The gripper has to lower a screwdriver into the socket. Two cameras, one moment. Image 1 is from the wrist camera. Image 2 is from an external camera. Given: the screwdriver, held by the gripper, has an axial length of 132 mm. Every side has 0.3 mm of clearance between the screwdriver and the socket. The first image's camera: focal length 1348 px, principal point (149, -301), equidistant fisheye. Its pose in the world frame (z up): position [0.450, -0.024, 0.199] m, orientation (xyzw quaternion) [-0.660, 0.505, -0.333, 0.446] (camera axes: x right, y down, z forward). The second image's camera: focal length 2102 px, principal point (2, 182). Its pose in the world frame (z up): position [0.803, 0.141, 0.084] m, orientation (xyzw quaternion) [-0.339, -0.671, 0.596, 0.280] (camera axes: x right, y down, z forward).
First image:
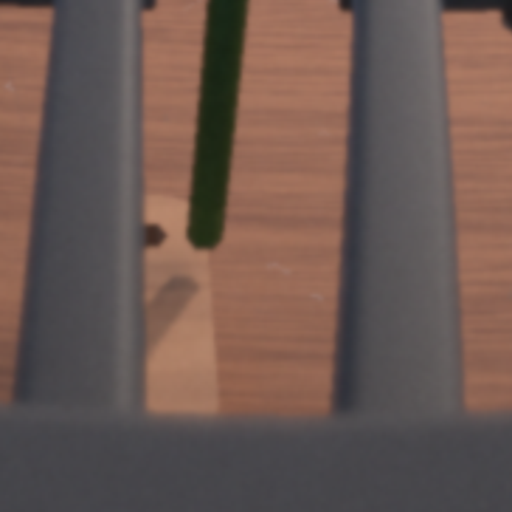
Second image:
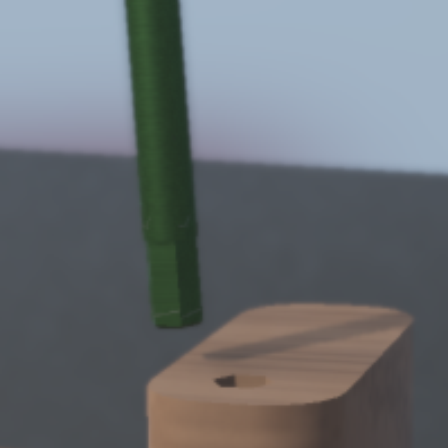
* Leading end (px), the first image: (204, 240)
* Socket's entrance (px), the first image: (148, 235)
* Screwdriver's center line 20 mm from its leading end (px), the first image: (213, 150)
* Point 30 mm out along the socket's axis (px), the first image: (145, 102)
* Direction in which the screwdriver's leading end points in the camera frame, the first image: [-0.05, 0.93, 0.37]
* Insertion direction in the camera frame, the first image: [0.01, 0.92, 0.38]
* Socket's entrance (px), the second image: (243, 381)
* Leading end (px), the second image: (177, 324)
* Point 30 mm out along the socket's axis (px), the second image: (239, 108)
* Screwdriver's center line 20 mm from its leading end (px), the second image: (163, 149)
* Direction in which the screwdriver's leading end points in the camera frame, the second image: [0.09, 0.99, 0.12]
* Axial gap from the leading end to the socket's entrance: 4.7 mm
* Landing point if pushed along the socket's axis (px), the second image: (178, 364)
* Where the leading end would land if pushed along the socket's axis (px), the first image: (203, 259)

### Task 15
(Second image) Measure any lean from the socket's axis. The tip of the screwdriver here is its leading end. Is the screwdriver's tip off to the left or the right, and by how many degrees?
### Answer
The right, 3.4°

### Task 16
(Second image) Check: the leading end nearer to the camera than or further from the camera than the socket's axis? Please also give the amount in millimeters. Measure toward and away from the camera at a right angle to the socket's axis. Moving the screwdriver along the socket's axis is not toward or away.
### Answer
8.5 mm further

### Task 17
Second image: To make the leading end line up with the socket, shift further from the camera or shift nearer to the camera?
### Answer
Nearer

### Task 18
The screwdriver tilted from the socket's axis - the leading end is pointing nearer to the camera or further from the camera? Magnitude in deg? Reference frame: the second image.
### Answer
0.5° nearer

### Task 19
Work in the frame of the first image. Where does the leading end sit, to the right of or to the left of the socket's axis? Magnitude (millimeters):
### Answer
9.4 mm right

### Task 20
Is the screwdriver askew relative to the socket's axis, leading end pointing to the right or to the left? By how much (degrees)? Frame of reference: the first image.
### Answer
3.4° left

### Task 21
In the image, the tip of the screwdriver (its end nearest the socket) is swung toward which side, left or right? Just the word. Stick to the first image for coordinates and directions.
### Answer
left
